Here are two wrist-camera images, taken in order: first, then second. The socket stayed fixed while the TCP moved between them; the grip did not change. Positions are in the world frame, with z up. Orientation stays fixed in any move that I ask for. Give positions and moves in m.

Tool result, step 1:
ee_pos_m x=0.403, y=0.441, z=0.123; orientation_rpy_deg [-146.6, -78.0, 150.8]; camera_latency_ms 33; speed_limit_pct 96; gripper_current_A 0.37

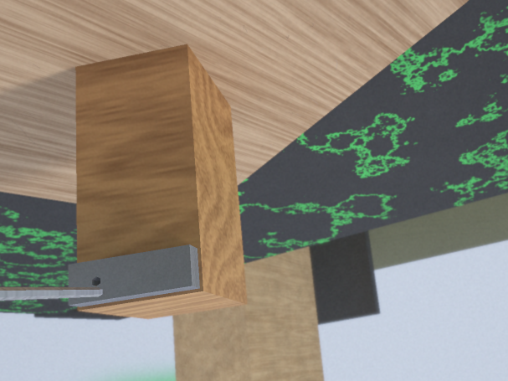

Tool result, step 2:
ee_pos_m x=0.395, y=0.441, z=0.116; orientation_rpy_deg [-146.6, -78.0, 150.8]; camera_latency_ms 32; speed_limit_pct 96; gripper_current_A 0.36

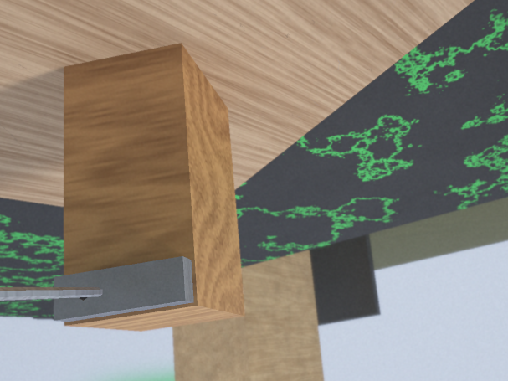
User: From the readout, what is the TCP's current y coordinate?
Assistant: 0.441

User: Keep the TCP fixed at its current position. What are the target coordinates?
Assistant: x=0.395, y=0.441, z=0.116
